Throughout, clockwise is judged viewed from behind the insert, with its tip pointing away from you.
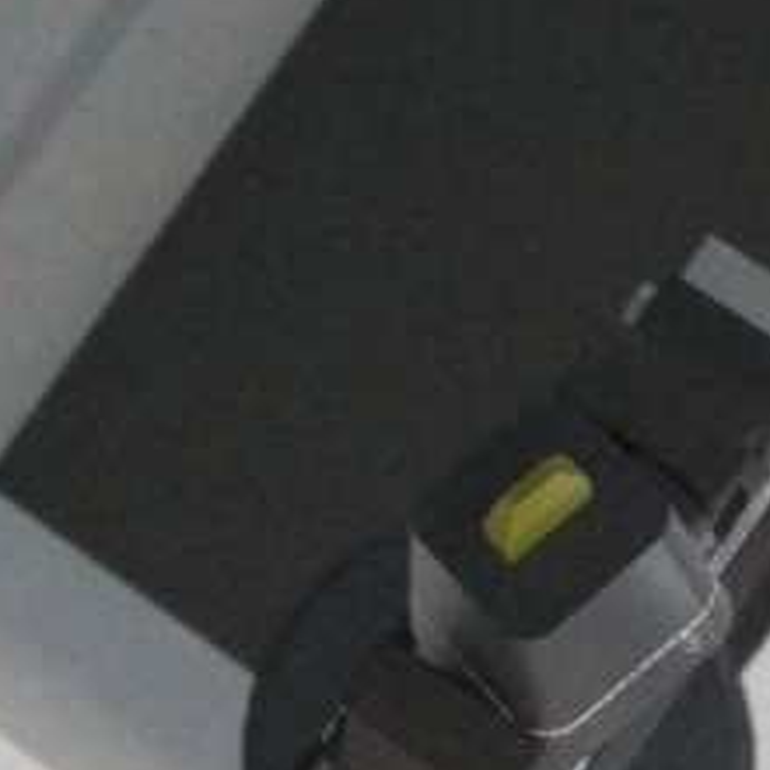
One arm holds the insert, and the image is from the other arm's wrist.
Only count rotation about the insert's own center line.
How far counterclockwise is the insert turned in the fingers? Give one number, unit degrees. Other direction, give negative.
15
